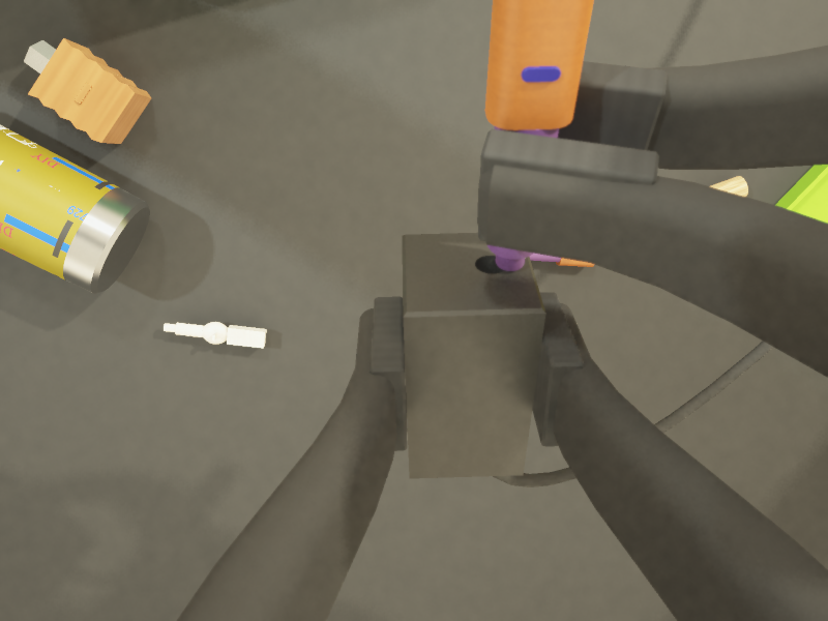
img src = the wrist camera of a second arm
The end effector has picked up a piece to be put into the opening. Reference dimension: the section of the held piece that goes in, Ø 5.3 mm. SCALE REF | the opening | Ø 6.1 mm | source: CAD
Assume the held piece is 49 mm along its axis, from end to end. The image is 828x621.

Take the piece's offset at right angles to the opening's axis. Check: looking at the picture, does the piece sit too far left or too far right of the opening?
Too far right
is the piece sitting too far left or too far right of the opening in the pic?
too far right
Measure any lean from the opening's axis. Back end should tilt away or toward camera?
away
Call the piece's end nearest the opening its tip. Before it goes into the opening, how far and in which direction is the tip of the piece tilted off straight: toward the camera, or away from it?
7.8° away from the camera
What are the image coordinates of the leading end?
(509, 262)
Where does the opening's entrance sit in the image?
(491, 264)
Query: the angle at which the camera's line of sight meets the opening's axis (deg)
55.6
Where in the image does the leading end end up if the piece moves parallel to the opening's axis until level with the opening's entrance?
(509, 267)
